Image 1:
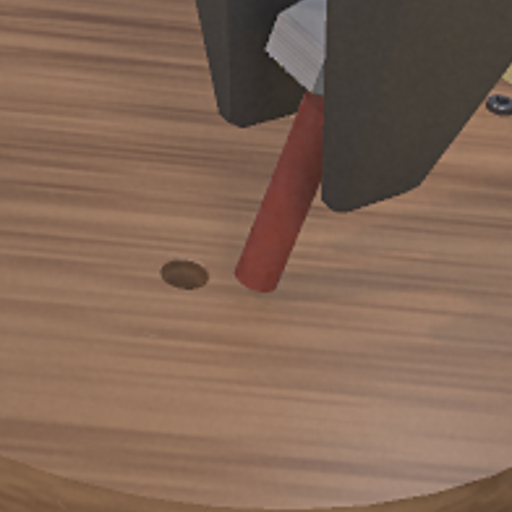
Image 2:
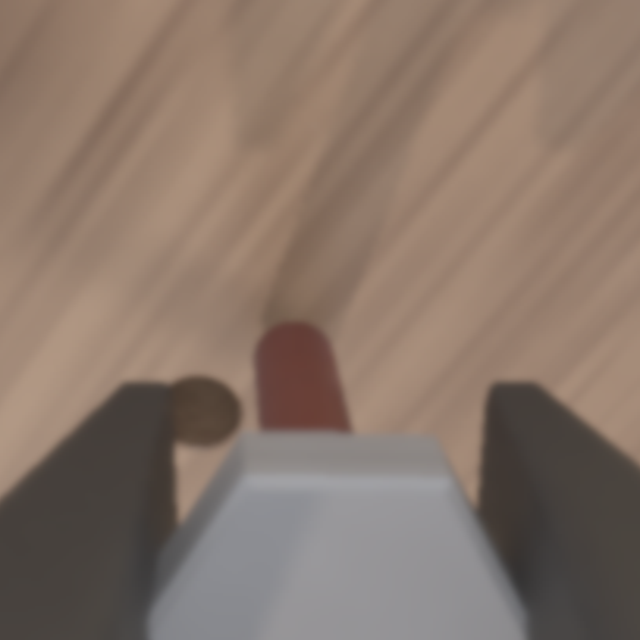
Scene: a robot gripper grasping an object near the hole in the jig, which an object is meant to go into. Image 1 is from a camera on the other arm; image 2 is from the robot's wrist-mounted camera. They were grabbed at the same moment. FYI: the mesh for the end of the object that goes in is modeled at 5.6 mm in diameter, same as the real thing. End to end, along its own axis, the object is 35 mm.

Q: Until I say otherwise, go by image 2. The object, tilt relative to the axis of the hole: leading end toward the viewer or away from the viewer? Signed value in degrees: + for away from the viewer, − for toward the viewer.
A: 11

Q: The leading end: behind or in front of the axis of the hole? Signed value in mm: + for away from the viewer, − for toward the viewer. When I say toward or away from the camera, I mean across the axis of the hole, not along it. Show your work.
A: Image 2: leading end at [293, 359], hole at [198, 413]
Image 1: leading end at [255, 278], hole at [184, 273]
Let g be the gap along the axis, d the offset away from image 2's camera, and s the offset to the right in image 2
s ≈ 6.5 mm
In image 2 it looks -4.2 mm out along the axis: 0.56 g + 0.83 d - 0.05 s = -4.2
In image 1 it looks 0.7 mm out along the axis: 0.79 g - 0.37 d - 0.49 s = 0.7
Solving: g = 2.1 mm, d = -6.1 mm
=> -6.1
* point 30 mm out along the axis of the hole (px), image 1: [216, 64]
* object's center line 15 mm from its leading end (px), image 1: [296, 178]
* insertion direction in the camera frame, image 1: [-0.11, 0.80, 0.59]
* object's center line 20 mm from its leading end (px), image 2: [315, 491]
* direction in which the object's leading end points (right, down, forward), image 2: [-0.05, -0.26, 0.96]
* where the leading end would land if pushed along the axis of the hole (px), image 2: [293, 344]
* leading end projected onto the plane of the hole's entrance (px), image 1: [253, 291]

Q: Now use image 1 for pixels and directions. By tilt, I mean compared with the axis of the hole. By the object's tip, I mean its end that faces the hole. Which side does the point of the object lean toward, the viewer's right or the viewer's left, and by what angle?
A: The viewer's left, 10°
